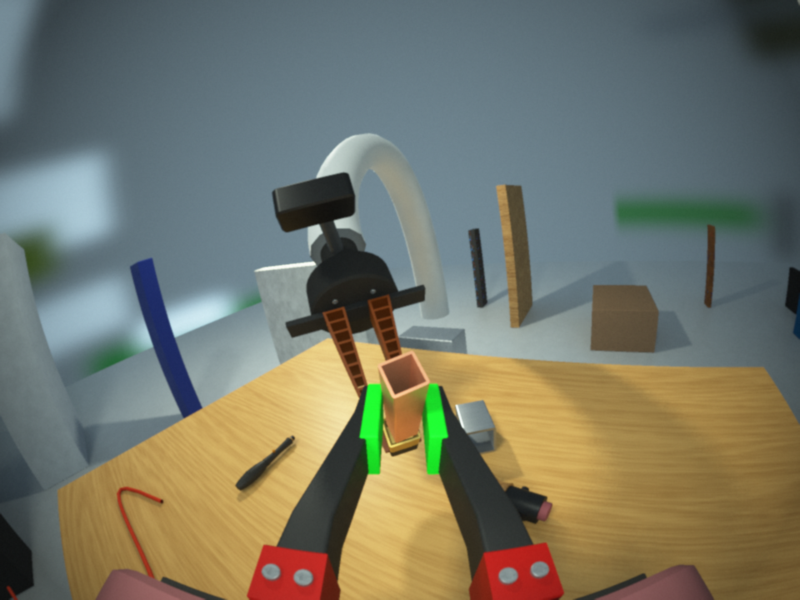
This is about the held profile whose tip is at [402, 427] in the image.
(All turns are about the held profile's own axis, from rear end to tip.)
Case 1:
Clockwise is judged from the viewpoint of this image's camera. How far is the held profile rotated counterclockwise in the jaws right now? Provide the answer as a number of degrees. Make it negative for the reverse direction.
24.4
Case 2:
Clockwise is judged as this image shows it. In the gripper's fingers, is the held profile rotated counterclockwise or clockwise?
Counterclockwise
